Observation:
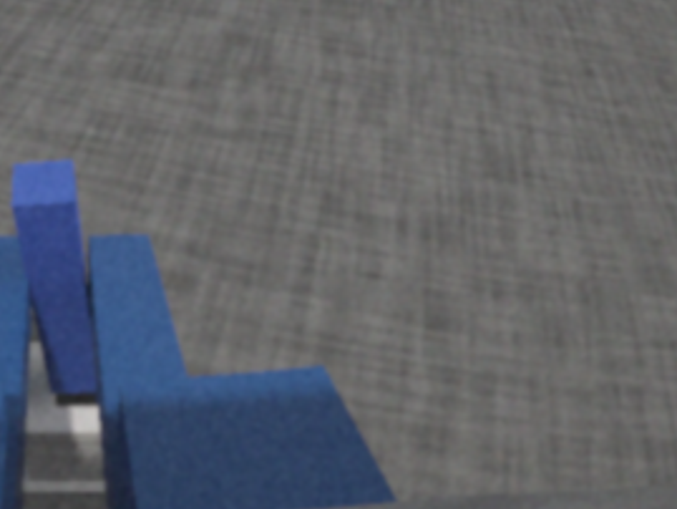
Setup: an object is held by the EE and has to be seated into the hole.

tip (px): (73,373)
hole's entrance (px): (77,385)
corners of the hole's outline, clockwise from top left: (52,364), (103,364), (104,406), (51,407)
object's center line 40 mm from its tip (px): (44,189)
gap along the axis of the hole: 3 mm
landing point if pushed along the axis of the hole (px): (74,384)
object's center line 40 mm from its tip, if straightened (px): (64,183)
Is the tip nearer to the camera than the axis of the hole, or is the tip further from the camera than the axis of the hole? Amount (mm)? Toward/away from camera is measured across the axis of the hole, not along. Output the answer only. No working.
0 mm
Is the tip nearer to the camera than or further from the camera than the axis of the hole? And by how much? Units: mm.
0 mm
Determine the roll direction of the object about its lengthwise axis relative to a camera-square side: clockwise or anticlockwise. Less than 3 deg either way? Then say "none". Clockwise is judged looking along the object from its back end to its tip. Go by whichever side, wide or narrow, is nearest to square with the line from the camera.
clockwise
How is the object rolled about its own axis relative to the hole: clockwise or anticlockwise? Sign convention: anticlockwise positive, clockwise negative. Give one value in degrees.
2
